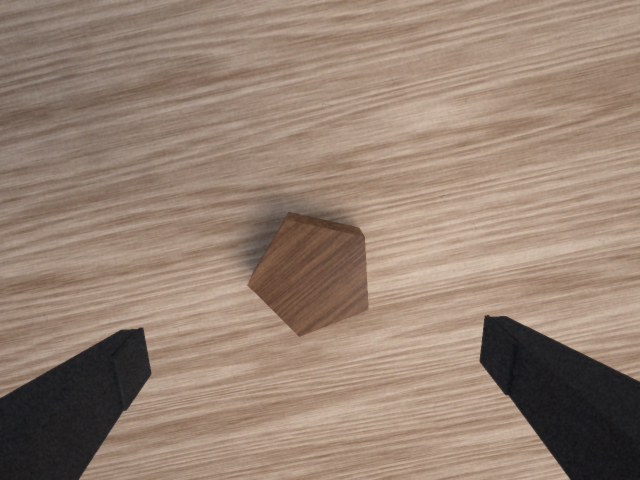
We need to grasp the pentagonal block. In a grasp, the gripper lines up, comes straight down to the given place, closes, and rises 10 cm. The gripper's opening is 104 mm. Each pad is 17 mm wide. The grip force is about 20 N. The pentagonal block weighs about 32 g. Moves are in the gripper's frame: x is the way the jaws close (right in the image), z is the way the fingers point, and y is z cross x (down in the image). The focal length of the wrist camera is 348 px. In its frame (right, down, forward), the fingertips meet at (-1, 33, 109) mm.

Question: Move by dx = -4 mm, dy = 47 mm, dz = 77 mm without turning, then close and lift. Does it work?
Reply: No

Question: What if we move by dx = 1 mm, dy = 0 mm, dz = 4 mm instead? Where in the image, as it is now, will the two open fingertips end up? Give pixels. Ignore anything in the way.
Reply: (156, 342) and (477, 331)

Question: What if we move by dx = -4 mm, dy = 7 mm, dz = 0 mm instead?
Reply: (139, 370) and (467, 357)

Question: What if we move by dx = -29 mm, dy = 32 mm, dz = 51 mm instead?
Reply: (144, 351) and (364, 343)

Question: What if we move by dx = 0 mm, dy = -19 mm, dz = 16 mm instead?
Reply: (161, 273) and (466, 263)
